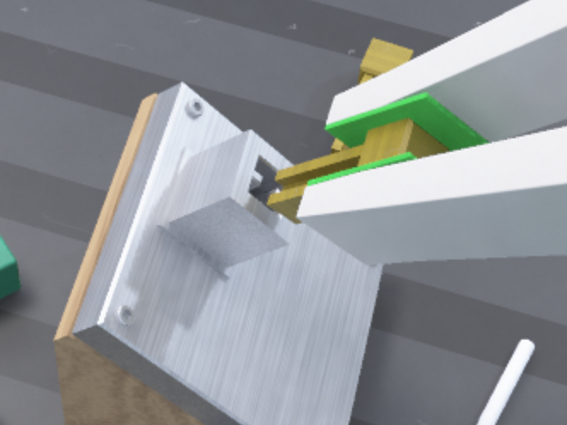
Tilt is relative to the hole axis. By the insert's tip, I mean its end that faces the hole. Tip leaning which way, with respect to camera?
Away from the camera.
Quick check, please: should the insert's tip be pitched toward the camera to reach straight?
Yes
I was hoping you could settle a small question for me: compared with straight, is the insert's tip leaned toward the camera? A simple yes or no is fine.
No
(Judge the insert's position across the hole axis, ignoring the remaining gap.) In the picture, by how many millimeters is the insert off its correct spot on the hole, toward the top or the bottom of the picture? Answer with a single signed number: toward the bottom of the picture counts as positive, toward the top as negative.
+4 mm
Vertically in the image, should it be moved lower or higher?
Higher
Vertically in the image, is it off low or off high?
Low
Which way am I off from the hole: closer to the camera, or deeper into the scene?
Closer to the camera.
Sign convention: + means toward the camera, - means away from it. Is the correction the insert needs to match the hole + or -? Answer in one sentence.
The correction is -.
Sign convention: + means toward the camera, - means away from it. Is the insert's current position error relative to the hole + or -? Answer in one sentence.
The error is +.
